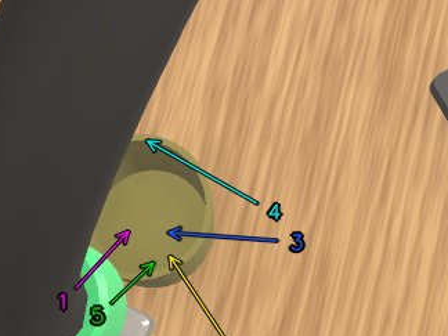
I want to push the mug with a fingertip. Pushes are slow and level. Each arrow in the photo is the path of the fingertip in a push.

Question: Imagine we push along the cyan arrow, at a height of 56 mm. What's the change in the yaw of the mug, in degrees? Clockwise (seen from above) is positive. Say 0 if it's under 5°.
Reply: -24

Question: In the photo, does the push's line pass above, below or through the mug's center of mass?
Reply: Above it

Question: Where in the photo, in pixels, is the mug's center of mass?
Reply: (140, 210)

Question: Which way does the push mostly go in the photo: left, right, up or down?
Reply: left
